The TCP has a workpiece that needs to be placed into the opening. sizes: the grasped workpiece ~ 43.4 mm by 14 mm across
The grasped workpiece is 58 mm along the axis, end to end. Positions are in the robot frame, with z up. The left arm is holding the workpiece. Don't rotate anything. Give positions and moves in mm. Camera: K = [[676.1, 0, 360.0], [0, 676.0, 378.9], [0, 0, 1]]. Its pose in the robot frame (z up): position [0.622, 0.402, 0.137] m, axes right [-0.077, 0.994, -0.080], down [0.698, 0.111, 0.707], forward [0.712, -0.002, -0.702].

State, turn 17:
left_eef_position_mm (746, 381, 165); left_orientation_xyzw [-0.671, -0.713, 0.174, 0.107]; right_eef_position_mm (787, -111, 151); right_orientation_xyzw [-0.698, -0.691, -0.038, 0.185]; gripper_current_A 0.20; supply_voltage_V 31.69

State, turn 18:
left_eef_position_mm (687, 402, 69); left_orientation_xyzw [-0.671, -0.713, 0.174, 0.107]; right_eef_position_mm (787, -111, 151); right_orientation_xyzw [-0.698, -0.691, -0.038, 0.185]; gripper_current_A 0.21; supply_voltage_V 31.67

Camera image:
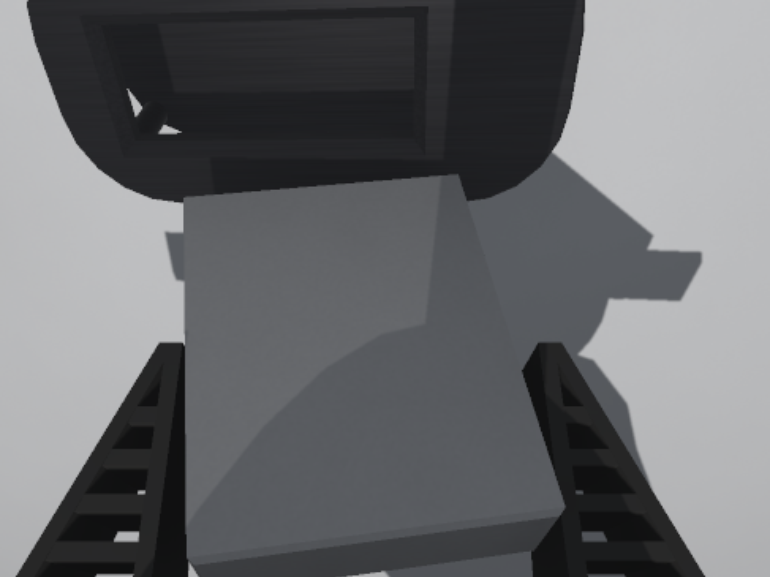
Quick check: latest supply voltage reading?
31.67 V
